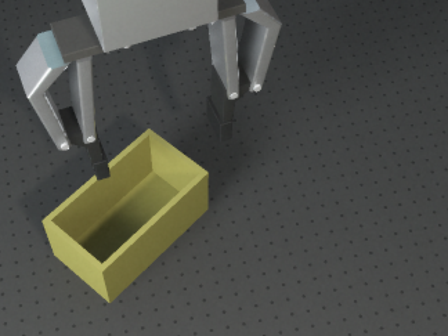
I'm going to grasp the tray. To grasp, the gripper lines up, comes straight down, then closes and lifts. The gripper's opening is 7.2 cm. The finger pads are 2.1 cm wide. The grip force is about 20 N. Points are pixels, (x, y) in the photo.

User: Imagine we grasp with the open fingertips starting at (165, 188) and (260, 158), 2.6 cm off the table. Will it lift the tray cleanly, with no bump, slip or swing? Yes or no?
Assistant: Yes
